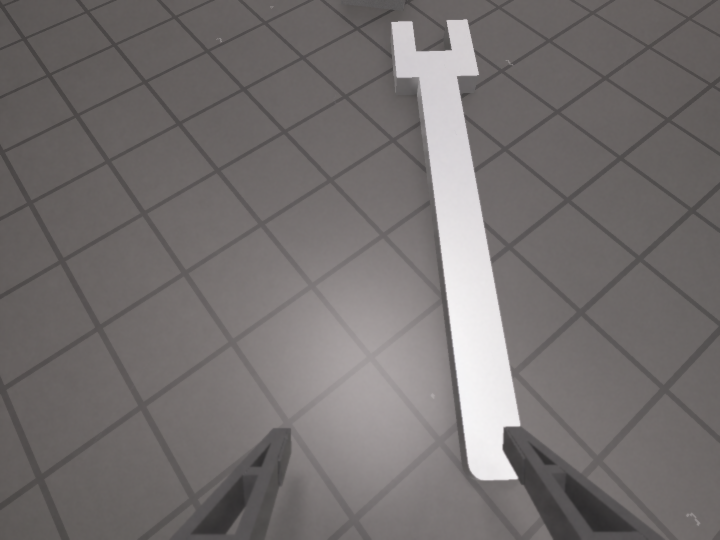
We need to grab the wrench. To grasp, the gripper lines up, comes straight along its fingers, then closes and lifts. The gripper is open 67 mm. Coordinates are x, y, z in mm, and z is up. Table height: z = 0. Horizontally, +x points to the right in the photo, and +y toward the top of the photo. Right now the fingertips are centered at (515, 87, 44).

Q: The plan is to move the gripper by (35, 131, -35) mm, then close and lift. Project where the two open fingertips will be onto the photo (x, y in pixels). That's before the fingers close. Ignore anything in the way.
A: (385, 177) and (513, 175)

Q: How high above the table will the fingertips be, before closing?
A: 8 mm

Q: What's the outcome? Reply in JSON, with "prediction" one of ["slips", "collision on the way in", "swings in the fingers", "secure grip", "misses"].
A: {"prediction": "secure grip"}

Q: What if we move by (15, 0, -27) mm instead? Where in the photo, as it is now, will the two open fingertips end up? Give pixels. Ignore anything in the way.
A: (343, 445) and (522, 444)

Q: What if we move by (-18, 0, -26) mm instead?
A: (254, 445) and (433, 444)
